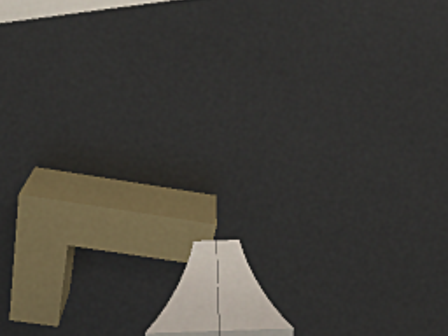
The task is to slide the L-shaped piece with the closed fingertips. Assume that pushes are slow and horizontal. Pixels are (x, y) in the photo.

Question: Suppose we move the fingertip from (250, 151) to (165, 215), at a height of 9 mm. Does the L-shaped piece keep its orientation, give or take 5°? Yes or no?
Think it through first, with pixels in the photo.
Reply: In the photo, it goes mostly left.
The center of mass is at (92, 234). Projected to the push's height, it's at (93, 229).
The push's line passes below the center of mass.
Pushing left, below the center of mass, turns it clockwise.
Answer: No
